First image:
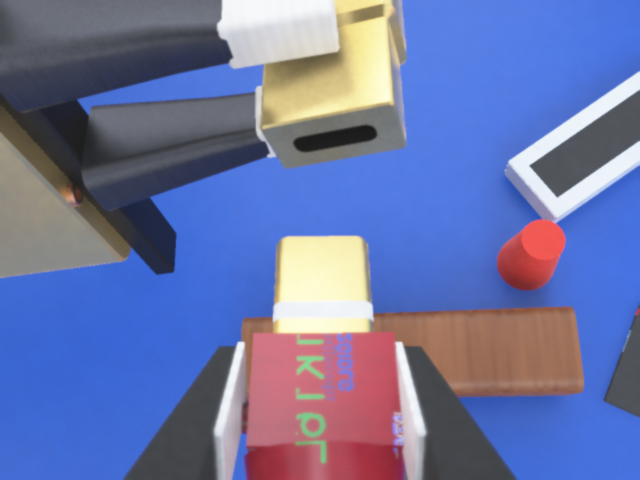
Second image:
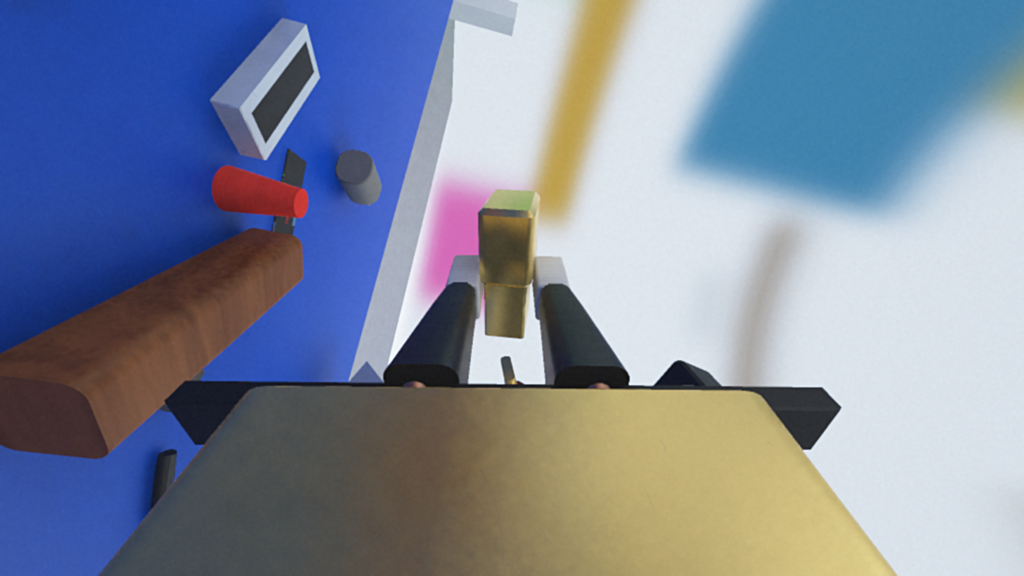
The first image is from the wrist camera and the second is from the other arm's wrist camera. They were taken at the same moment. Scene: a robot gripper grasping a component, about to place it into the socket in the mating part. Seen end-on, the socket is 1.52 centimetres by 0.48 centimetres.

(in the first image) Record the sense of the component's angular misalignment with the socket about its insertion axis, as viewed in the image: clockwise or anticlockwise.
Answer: clockwise
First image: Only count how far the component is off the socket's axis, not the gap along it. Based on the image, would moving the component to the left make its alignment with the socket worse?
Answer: Yes
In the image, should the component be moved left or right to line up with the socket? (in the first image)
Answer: Right
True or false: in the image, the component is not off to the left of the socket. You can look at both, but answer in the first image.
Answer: False
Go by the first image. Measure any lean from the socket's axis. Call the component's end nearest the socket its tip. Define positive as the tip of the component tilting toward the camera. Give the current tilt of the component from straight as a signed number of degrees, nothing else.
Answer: -9
